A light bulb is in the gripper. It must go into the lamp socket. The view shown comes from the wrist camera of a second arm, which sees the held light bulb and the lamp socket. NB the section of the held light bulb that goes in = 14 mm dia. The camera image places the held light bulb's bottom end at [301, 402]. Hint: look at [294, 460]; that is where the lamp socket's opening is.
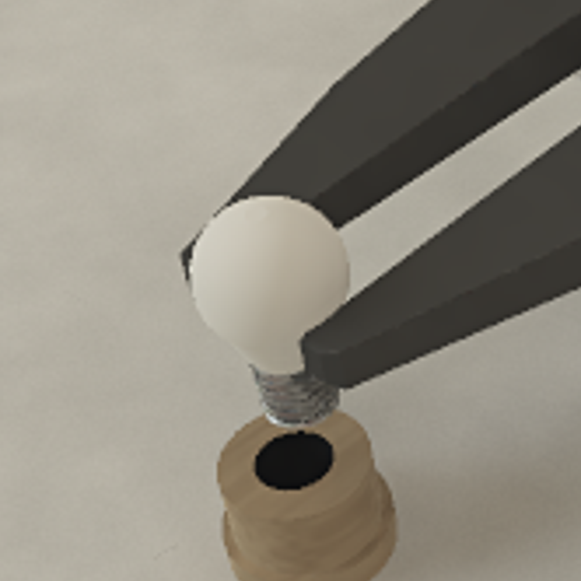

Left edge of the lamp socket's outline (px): [254, 470]
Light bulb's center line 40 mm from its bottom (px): [259, 228]
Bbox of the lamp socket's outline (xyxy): [253, 431, 334, 490]
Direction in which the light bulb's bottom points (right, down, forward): [0.06, 0.74, 0.67]
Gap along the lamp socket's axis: 11.8 mm
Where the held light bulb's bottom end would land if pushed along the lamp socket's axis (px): [312, 448]
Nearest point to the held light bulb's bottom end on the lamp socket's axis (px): [282, 414]
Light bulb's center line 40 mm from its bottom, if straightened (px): [260, 226]

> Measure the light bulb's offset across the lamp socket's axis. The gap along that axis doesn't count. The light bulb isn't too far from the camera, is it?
Yes, it is.

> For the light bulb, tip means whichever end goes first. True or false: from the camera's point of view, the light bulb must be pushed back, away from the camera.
False
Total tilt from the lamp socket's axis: 0°
